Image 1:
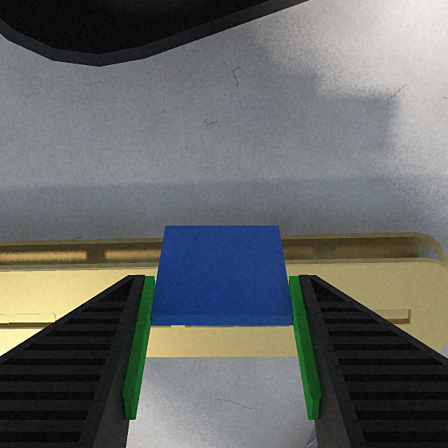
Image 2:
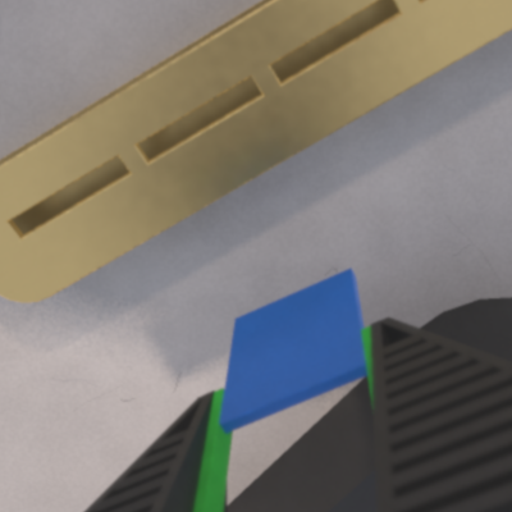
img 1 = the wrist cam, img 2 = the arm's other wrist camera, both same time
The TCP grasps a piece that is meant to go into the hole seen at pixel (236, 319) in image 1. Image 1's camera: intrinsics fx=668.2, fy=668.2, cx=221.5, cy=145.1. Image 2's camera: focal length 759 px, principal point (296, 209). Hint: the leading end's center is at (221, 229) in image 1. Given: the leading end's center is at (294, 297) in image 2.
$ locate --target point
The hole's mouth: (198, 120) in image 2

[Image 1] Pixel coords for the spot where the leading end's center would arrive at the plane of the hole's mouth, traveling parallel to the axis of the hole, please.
(227, 195)

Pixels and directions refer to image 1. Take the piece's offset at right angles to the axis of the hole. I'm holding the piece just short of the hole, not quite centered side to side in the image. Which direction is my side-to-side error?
Leftward.

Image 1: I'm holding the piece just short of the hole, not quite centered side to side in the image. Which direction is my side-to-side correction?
Rightward.

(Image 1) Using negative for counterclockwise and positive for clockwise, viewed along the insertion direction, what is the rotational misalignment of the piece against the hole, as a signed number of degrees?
+3.9°

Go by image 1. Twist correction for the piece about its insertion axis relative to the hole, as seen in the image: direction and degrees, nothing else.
counterclockwise 3.9°

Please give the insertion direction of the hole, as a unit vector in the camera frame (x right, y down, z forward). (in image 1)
[0.08, -0.36, 0.93]

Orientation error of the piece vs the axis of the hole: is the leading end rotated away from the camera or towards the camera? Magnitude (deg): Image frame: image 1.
Away, 0.5°

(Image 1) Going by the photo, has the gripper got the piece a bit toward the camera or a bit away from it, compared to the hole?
A bit toward the camera, 34.2 mm.

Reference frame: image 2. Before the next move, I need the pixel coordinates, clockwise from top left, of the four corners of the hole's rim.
(135, 145), (251, 76), (262, 95), (147, 163)

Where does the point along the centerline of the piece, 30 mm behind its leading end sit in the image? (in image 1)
(221, 313)

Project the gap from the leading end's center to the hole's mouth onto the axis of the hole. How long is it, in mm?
16.6 mm

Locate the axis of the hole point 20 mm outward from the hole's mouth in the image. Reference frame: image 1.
(231, 372)

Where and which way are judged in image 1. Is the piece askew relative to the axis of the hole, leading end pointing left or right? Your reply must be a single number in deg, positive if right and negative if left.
-4.3

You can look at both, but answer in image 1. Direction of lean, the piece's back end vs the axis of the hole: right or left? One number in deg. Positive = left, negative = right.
-4.3

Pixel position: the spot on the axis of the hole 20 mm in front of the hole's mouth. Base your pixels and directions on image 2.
(192, 146)

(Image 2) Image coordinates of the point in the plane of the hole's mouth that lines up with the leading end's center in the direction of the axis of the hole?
(289, 262)

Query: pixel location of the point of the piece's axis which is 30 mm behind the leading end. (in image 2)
(294, 391)

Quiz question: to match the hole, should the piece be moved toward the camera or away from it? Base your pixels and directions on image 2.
Toward it

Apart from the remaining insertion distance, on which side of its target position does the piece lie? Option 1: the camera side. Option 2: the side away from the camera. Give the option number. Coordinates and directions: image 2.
2
